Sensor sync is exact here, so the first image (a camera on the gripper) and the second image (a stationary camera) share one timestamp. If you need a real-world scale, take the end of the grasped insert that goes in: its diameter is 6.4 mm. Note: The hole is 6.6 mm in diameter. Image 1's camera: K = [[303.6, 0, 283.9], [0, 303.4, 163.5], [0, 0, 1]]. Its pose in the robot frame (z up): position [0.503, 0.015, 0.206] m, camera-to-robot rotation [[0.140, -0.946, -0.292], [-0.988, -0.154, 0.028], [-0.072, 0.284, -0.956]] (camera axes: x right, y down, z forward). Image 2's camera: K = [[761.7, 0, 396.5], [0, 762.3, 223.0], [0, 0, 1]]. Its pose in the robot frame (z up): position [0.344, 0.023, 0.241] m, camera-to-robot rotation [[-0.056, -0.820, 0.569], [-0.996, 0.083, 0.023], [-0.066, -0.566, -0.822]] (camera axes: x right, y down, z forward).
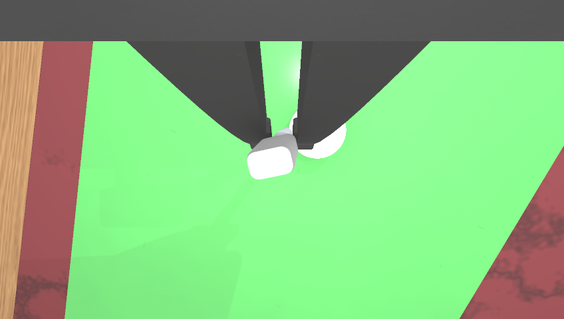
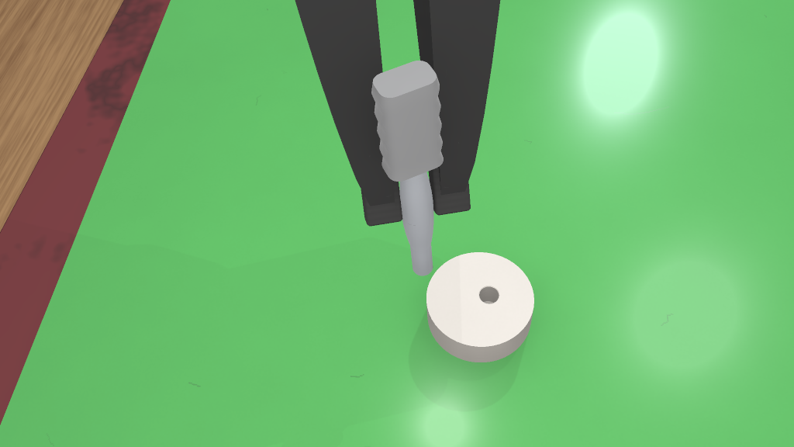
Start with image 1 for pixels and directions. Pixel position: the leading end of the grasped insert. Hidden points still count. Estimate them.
[286, 133]
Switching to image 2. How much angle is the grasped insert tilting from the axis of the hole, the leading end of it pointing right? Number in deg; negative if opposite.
1
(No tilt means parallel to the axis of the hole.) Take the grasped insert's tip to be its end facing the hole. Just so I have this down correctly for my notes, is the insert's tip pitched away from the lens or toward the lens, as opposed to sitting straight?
Toward
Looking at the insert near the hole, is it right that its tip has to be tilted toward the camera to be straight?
No
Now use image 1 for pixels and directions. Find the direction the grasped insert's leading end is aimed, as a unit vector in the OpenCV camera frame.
[0.08, -0.22, 0.97]
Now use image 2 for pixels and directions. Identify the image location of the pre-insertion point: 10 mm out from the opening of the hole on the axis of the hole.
[490, 279]
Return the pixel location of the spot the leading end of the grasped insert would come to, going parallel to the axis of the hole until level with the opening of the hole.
[425, 301]
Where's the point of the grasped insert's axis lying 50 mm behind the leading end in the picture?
[412, 160]
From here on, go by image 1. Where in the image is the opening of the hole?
[322, 130]
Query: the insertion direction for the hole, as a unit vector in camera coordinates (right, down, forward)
[0.07, -0.28, 0.96]
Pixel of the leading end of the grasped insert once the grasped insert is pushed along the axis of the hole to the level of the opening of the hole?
[288, 126]
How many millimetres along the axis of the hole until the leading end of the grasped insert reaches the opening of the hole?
22.2 mm
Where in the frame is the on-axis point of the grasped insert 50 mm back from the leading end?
[278, 148]
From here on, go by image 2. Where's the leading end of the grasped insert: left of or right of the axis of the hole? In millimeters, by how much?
Left, 21.6 mm
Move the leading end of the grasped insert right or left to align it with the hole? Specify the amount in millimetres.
Right, 21.6 mm
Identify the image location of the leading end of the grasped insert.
[422, 267]
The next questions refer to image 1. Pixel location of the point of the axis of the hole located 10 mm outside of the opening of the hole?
[323, 133]
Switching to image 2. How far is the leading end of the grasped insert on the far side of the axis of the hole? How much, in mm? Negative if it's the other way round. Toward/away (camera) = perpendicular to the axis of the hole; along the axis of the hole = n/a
-2.8
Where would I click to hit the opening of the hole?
[489, 294]
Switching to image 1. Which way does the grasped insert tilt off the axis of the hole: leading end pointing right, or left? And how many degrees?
0°
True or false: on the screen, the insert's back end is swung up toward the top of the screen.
True
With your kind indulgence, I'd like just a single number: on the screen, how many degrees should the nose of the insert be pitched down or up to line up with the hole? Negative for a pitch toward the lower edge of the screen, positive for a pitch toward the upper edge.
+4°
